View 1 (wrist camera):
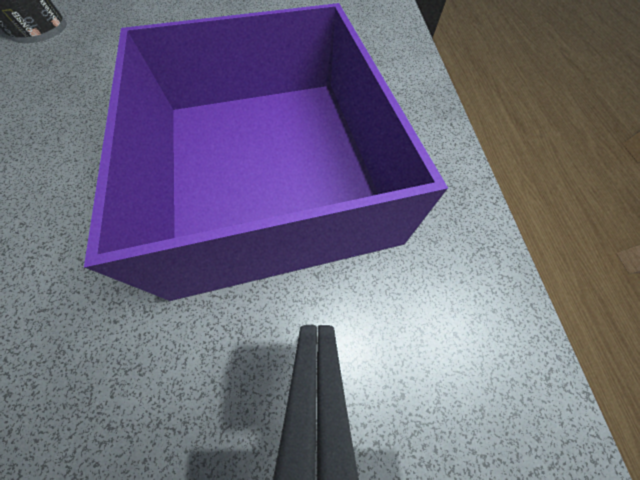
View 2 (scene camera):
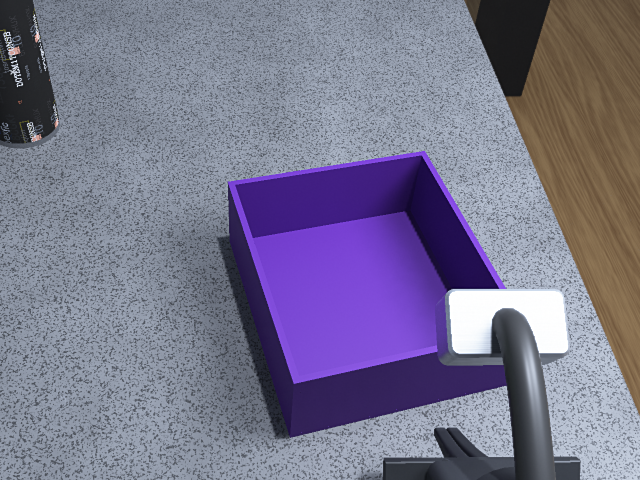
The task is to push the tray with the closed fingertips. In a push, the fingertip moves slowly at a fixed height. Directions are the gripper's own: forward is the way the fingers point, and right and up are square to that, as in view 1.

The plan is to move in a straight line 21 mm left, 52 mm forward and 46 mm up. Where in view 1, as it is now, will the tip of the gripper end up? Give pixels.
(277, 183)

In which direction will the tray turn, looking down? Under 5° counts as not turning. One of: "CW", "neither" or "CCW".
neither

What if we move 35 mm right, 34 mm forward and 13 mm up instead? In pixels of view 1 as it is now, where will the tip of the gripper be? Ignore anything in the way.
(388, 258)

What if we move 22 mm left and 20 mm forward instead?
(268, 297)

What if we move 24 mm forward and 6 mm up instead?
(317, 282)

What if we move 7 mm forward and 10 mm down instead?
(317, 336)

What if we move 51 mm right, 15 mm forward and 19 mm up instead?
(441, 267)
